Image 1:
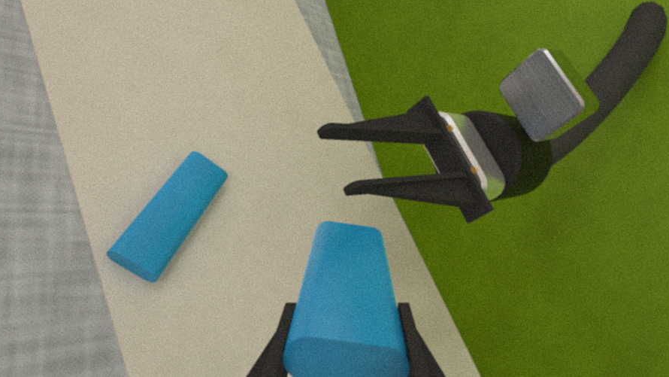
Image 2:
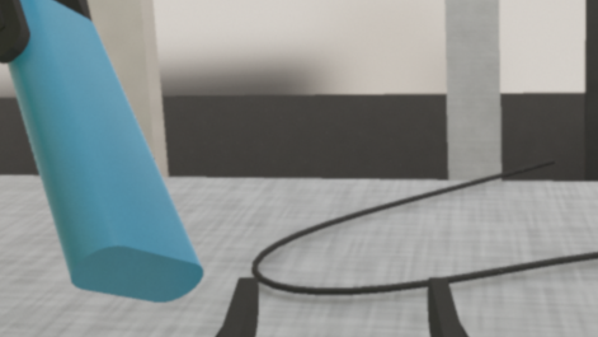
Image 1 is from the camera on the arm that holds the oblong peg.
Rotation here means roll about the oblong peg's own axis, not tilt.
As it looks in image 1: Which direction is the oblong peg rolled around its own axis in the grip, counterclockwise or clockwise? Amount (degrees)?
Clockwise, 9 degrees

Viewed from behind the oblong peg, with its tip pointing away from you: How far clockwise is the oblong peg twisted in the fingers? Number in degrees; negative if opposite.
9

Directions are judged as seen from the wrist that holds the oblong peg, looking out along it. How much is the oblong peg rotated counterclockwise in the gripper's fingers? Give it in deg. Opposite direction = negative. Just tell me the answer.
-9

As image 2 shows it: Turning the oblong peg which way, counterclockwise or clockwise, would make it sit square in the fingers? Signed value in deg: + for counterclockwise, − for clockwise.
-9
